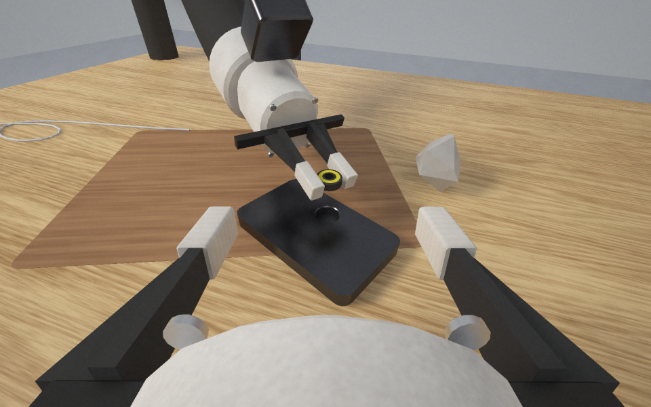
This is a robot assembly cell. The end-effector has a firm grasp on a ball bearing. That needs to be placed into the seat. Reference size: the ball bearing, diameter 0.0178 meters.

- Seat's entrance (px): (327, 214)
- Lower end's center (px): (328, 183)
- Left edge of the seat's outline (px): (315, 213)
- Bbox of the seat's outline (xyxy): [315, 206, 339, 222]
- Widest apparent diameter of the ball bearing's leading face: 26 px
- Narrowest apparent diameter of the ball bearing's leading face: 15 px
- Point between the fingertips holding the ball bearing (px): (335, 187)
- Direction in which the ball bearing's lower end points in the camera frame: [-0.04, 0.75, 0.66]
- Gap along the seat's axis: 28.8 mm
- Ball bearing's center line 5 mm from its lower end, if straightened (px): (329, 177)
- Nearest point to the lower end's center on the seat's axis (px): (328, 183)
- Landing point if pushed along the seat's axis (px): (327, 214)
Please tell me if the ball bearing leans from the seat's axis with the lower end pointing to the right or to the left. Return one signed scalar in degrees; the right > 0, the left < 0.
-1
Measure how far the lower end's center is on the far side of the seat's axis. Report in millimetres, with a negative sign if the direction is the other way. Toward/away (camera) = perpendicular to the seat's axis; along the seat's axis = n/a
0.0
